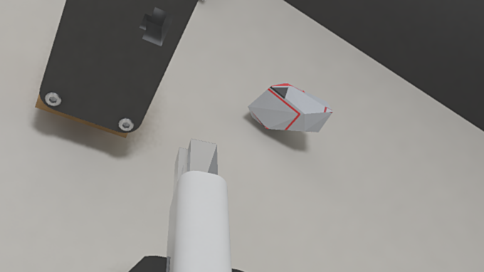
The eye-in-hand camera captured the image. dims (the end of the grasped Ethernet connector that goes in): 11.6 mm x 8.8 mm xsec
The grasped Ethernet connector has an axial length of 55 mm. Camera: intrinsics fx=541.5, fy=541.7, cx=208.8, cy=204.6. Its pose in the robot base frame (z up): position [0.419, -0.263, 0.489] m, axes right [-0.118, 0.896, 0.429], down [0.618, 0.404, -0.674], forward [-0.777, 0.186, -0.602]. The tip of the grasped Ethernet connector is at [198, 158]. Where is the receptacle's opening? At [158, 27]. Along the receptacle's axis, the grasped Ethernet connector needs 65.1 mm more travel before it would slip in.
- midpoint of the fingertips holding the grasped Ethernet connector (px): [195, 268]
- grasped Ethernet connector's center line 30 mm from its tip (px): [197, 244]
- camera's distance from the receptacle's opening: 19.1 cm
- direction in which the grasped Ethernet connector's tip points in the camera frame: [-0.01, -0.67, 0.74]
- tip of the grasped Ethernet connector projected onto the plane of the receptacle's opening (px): [191, 40]
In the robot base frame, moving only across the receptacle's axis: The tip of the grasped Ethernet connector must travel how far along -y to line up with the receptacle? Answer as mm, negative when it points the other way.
12
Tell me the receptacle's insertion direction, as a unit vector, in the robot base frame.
[-0.98, -0.18, 0.00]
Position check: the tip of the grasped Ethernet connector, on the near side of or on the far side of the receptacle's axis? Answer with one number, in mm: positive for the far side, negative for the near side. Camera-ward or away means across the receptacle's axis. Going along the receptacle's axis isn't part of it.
5
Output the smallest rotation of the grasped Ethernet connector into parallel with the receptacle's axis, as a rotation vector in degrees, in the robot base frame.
[0, 0, 3]
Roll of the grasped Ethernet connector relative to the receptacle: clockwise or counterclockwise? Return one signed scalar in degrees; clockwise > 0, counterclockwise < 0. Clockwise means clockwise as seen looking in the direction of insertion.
-11
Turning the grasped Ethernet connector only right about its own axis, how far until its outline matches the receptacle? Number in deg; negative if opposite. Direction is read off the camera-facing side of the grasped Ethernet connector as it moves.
11
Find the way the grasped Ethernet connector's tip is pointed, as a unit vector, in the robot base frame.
[-0.99, -0.14, 0.00]
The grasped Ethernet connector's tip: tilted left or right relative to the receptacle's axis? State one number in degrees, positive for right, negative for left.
2
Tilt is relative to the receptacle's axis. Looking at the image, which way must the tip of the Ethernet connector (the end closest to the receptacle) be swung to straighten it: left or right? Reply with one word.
left
